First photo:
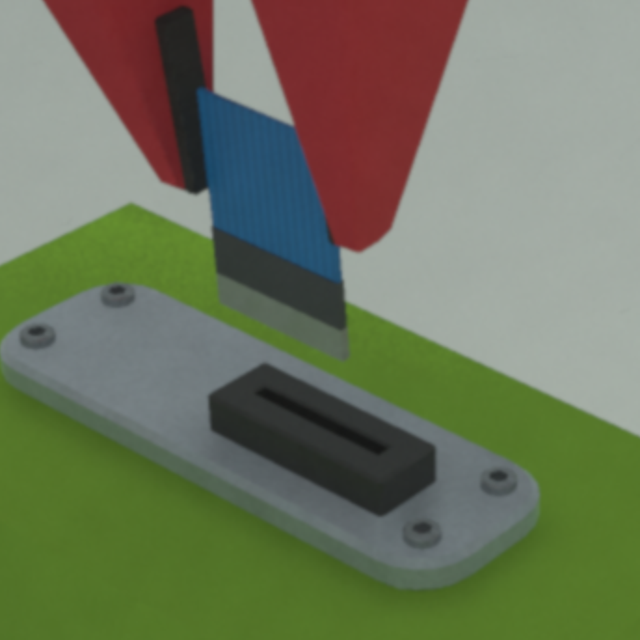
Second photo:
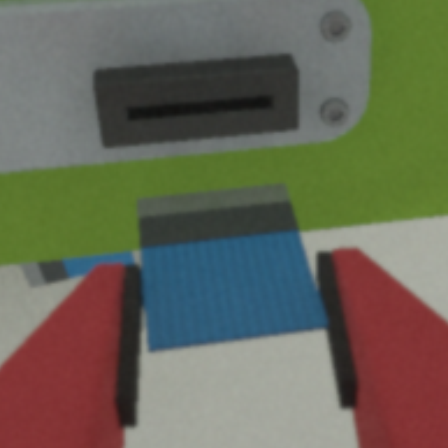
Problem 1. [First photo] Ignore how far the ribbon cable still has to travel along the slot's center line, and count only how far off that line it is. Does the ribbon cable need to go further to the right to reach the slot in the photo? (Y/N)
Y
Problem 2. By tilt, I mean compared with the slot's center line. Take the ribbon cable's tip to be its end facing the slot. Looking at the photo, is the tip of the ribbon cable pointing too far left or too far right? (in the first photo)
It's pointing too far right.
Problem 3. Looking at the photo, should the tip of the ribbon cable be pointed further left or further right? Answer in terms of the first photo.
It should be pointed further left.
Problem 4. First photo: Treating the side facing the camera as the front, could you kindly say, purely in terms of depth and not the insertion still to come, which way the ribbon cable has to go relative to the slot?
Toward the back
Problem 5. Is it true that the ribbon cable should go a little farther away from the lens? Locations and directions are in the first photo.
Yes
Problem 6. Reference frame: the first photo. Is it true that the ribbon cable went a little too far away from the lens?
No
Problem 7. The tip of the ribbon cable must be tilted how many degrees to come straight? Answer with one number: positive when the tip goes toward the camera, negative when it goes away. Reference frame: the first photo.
+2°
